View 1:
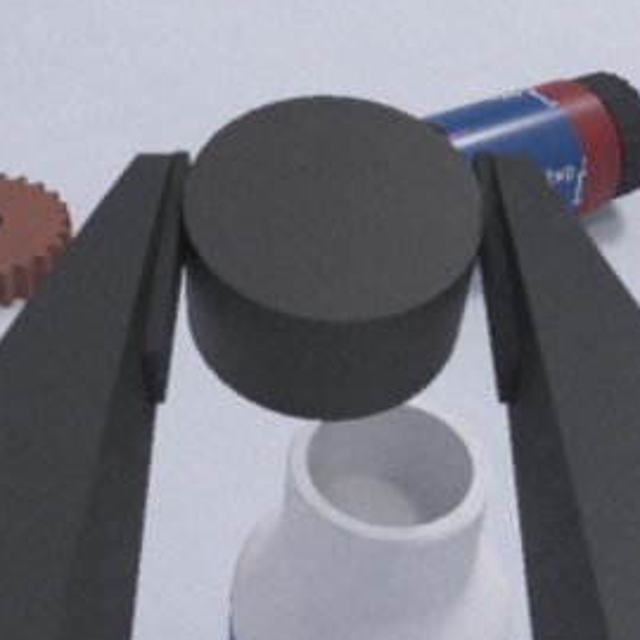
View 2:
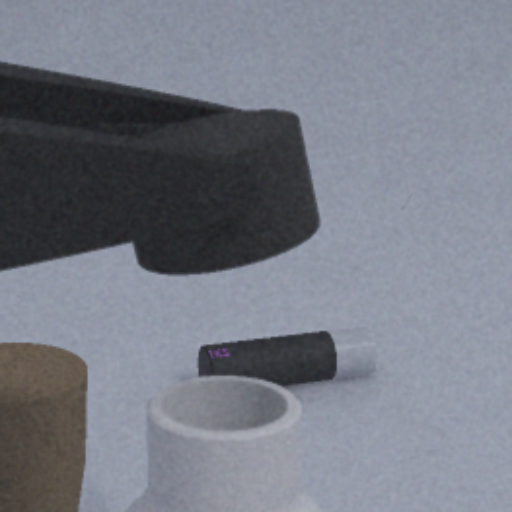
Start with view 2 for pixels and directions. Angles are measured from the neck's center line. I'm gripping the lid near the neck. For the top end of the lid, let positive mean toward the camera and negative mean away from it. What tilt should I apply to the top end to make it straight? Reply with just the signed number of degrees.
2
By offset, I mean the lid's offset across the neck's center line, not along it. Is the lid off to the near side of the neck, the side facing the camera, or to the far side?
far
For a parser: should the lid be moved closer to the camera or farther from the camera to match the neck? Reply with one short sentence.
It should be moved closer to the camera.
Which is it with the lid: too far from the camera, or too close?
Too far from the camera, 10.1 mm.
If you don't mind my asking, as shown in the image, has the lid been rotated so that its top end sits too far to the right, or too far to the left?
Its top end sits 13° too far to the left.
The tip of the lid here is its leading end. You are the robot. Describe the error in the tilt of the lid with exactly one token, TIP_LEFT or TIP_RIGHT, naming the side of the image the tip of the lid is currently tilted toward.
TIP_RIGHT
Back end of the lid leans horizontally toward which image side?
Left
